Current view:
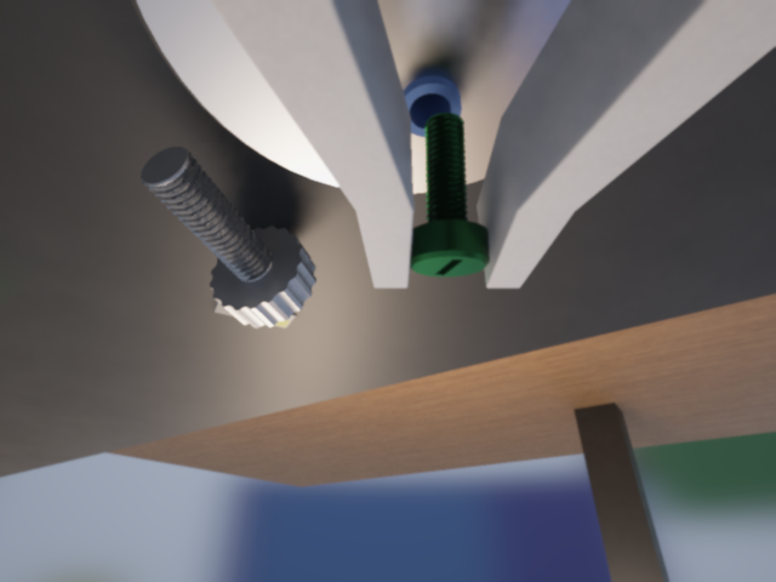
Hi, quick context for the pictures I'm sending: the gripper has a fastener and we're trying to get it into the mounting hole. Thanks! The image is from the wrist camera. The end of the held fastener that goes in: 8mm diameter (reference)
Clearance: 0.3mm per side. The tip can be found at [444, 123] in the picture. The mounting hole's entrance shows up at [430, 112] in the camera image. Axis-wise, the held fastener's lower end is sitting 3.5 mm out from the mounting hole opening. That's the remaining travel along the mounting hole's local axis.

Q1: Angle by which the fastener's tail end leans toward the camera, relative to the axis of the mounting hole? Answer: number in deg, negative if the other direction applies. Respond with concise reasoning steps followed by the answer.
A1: If it were straight, the fastener would be seen about 38° from end-on
It's seen about 56° from end-on
Its tail end leans 56 - 38 = 18° away from the camera, so its tip points toward the camera
So: -18
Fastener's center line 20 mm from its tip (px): [446, 215]
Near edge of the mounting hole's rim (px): [428, 93]
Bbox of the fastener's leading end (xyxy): [425, 111, 463, 134]
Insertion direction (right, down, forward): [0.00, -0.85, 0.53]
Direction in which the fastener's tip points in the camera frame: [0.01, -0.97, 0.23]
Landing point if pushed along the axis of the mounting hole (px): [443, 112]
